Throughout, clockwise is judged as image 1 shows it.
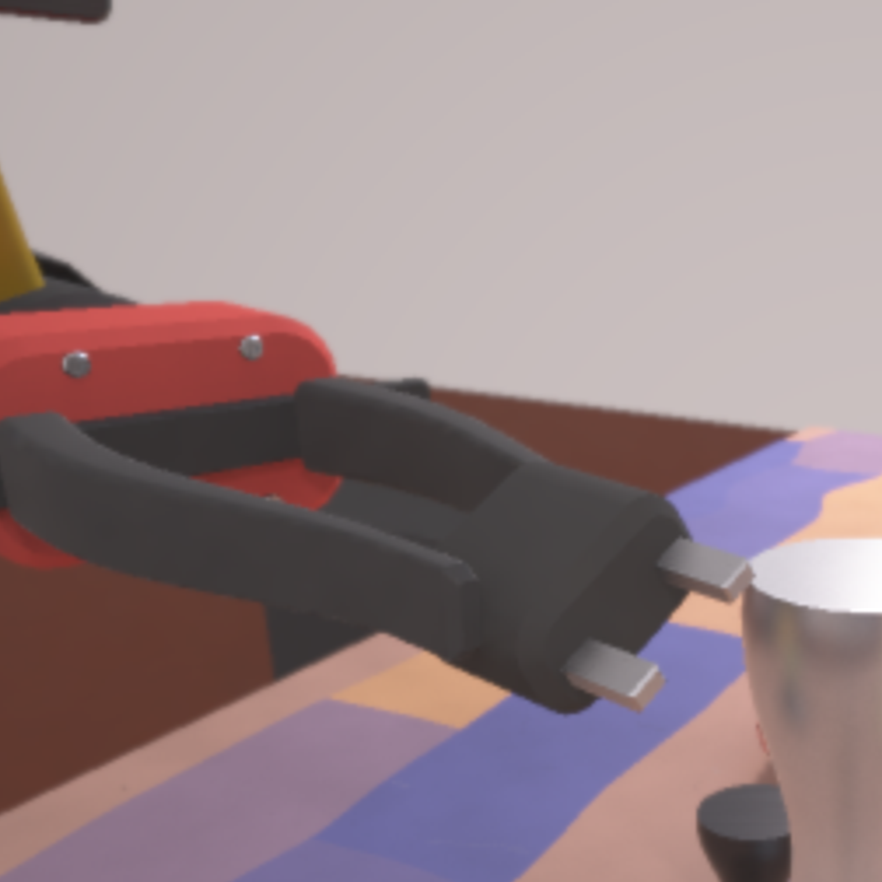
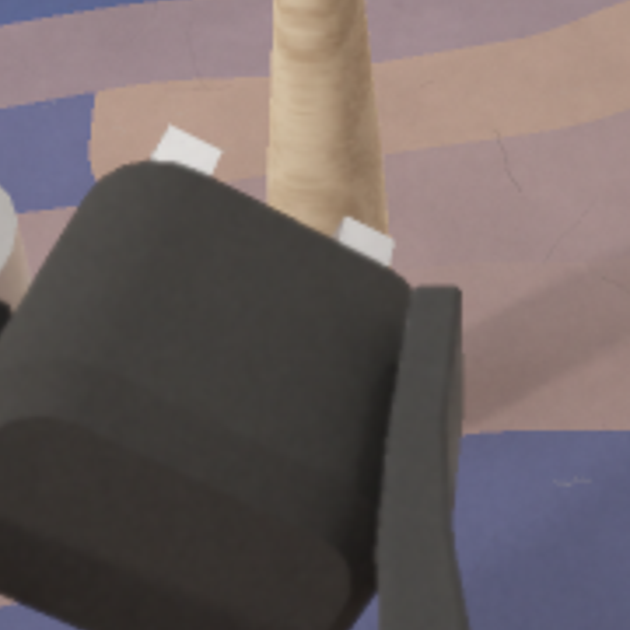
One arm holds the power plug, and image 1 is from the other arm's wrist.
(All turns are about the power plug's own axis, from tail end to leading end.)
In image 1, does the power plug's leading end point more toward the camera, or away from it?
Toward
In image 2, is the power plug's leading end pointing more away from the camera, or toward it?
Away
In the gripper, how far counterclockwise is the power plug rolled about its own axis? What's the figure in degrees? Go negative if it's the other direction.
+32
